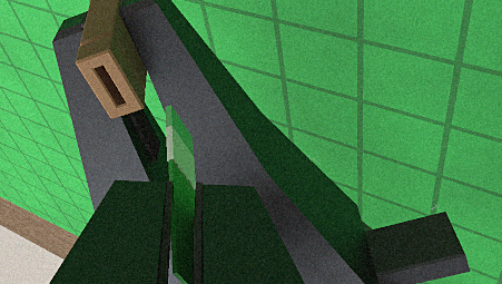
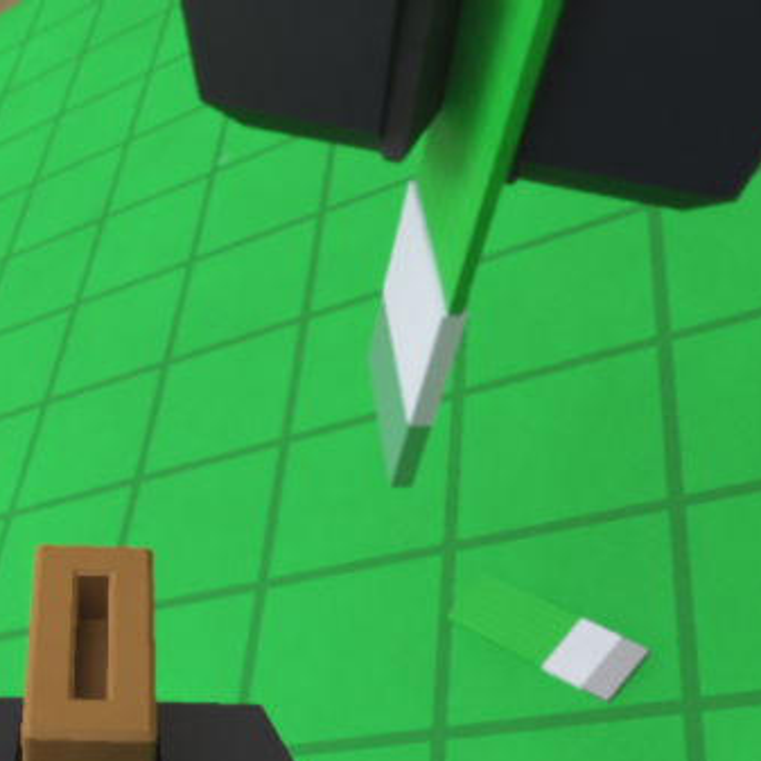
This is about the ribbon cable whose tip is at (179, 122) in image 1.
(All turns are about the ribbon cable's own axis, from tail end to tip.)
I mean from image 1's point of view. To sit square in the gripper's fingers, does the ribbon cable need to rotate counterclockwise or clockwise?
clockwise

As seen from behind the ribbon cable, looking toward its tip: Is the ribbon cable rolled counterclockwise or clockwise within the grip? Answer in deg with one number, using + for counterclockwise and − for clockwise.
24

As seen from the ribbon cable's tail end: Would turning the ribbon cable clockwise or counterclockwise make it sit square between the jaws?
clockwise

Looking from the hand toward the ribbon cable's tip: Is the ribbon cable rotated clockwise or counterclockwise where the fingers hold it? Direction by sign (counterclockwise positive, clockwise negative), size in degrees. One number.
24
